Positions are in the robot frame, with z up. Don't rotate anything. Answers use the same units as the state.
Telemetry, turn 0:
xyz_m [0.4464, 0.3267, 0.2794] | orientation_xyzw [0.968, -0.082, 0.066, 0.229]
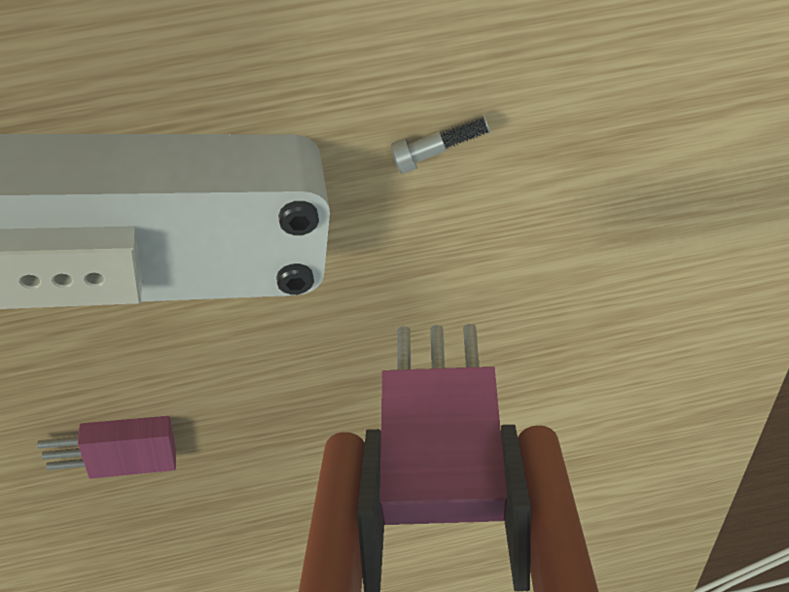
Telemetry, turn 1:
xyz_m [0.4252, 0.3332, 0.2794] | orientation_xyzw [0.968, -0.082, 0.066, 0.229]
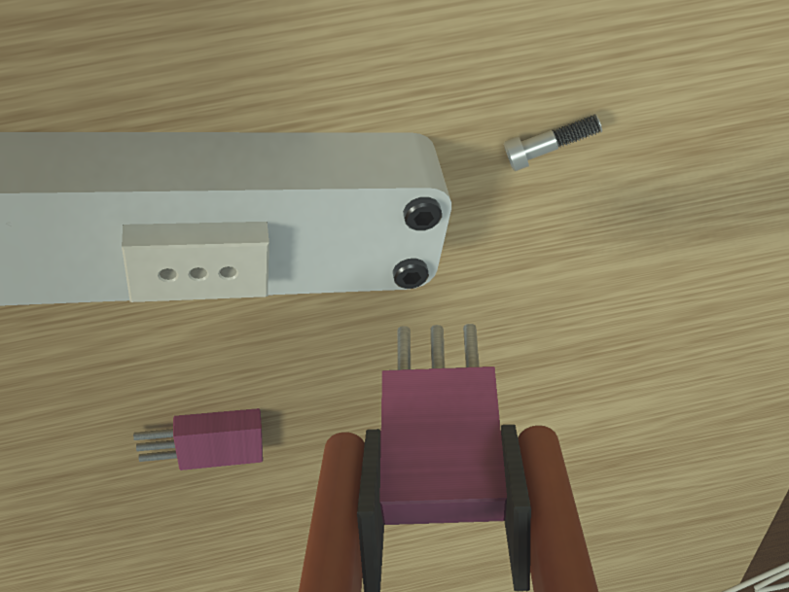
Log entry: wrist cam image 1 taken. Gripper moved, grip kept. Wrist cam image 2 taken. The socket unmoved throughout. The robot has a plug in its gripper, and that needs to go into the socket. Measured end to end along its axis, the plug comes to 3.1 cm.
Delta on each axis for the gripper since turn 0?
[-0.0212, 0.0065, 0.0000]
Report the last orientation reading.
[0.968, -0.082, 0.066, 0.229]
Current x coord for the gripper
0.4252 m
